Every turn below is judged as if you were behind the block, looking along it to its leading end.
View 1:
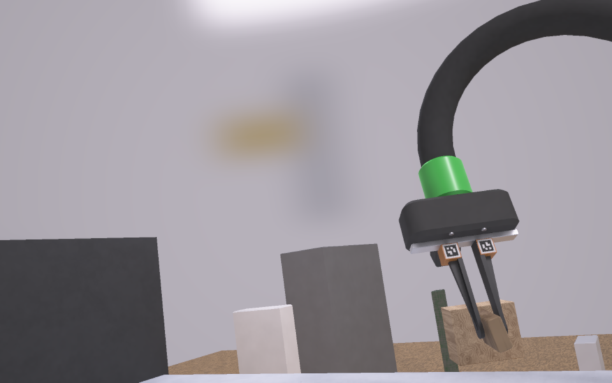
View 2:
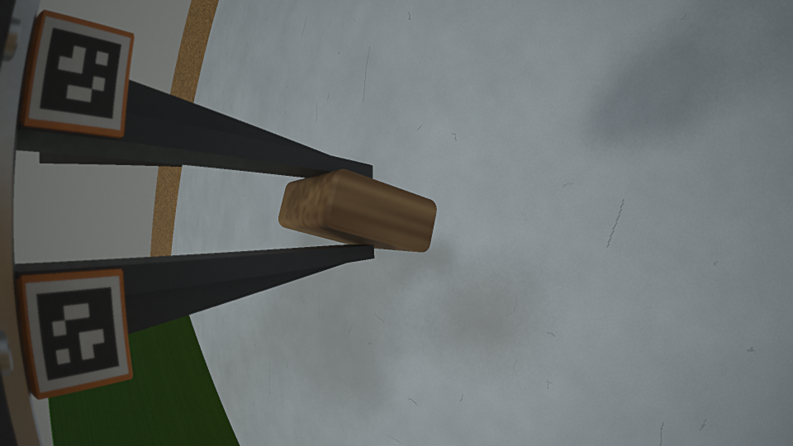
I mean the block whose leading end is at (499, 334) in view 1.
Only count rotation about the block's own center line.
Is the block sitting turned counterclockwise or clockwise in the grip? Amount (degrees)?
clockwise, 15°
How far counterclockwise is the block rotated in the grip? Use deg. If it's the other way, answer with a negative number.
-15
